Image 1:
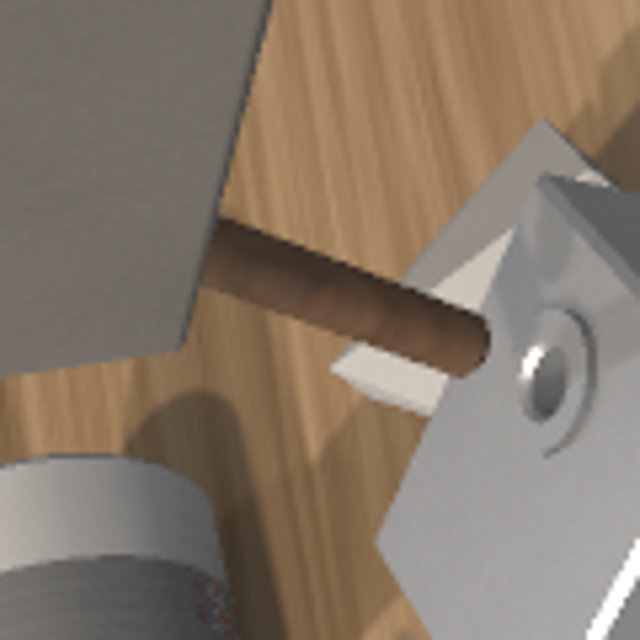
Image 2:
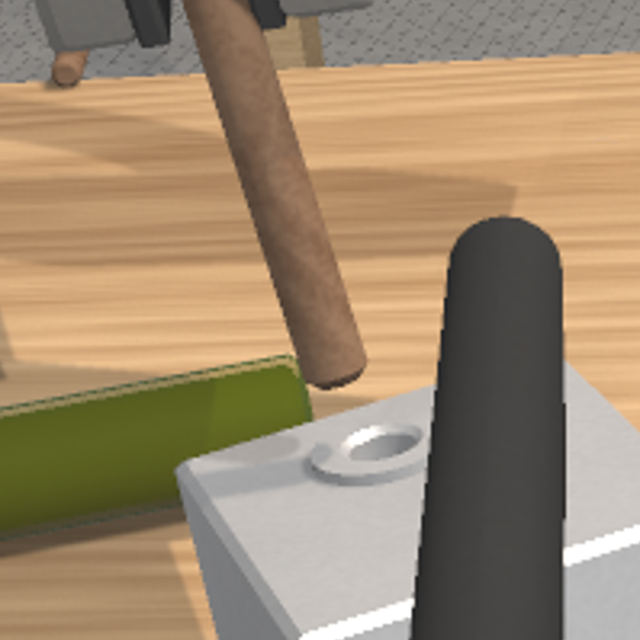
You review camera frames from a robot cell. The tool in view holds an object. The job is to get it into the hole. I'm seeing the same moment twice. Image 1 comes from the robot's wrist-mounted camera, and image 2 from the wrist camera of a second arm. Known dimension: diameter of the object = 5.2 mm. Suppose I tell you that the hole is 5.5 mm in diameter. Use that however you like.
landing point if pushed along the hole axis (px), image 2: (354, 446)
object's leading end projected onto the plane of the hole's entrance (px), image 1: (537, 359)
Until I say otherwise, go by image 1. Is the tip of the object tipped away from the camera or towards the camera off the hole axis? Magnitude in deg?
away, 1°
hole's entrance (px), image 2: (381, 442)
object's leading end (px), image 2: (339, 382)
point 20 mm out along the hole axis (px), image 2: (328, 209)
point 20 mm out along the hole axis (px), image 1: (321, 345)
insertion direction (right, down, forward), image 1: [0.89, 0.07, 0.45]
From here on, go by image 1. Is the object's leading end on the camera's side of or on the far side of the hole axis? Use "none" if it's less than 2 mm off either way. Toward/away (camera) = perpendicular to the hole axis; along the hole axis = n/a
none
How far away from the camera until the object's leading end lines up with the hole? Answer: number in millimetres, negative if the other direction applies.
-1.5
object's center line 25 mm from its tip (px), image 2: (243, 80)
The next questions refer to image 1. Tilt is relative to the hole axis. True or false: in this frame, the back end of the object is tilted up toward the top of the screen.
True
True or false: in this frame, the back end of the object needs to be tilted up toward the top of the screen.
False
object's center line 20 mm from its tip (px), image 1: (261, 269)
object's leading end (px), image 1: (477, 349)
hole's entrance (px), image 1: (543, 380)
